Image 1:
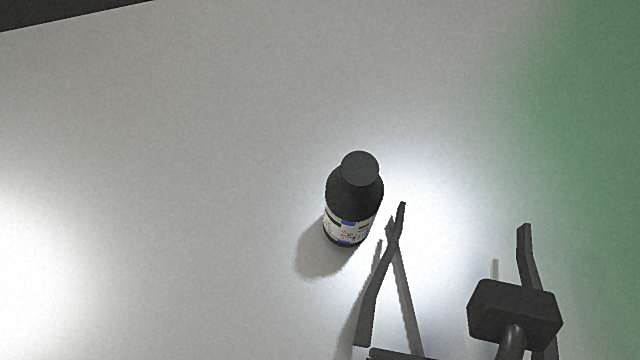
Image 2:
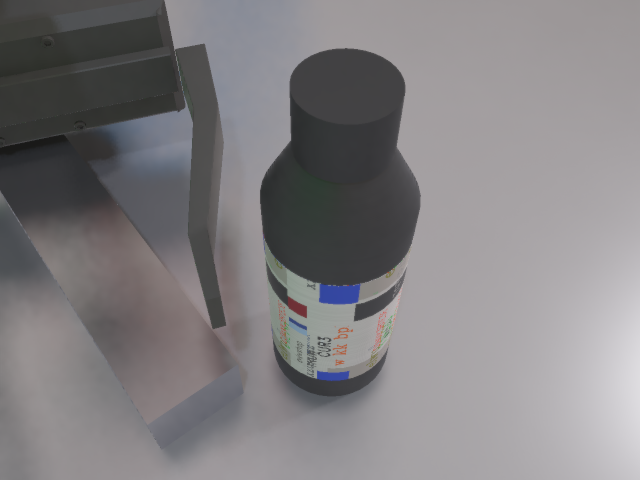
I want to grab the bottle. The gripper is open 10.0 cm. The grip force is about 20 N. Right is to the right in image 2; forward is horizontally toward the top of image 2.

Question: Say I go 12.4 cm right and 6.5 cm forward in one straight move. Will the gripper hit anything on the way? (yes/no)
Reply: yes
